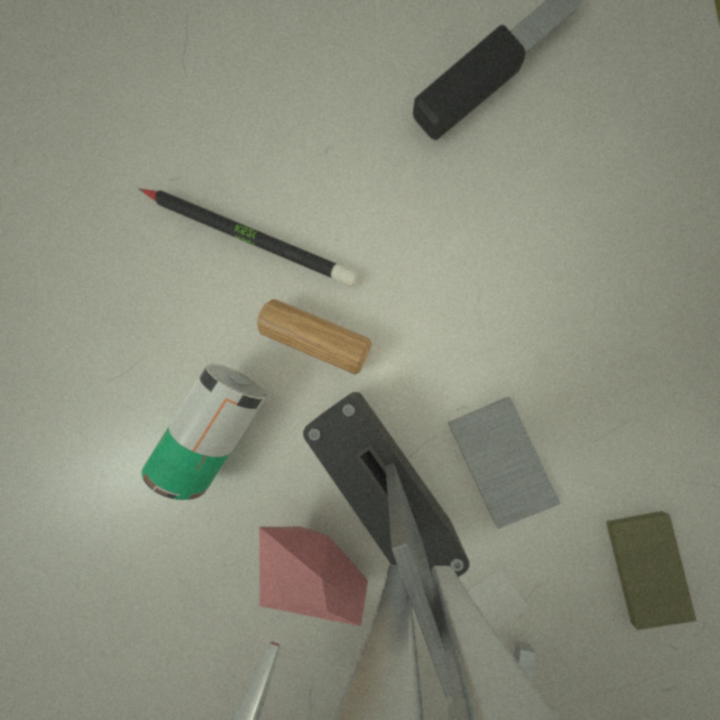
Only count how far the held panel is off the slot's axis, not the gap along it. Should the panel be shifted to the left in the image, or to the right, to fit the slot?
It should be shifted to the left.

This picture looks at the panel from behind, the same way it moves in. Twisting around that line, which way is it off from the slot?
Clockwise.

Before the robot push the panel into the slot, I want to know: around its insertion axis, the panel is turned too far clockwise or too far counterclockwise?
Too far clockwise

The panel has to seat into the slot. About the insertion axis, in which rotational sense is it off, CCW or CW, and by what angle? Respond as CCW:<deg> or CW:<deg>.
CW:15

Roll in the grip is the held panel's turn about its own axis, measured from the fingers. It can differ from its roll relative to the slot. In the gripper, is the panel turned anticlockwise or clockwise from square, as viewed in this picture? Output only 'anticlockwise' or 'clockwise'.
anticlockwise

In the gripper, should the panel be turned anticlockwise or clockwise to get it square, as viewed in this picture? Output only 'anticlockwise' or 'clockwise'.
clockwise

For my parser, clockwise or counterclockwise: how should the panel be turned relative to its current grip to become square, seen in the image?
clockwise

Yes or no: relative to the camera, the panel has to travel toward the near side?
Yes
